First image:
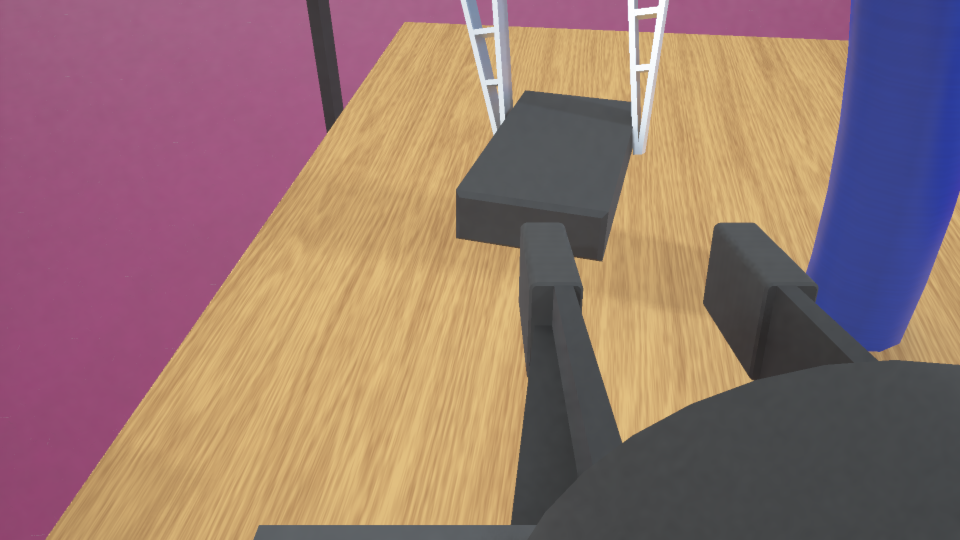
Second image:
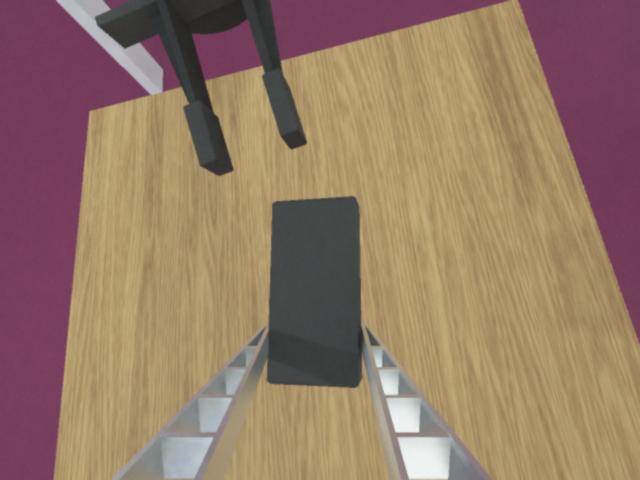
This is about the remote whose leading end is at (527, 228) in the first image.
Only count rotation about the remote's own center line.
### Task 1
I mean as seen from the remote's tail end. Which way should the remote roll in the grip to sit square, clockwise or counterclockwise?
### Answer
clockwise
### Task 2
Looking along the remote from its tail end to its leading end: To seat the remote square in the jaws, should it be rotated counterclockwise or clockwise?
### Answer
clockwise
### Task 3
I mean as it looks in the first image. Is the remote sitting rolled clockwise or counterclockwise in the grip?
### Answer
clockwise
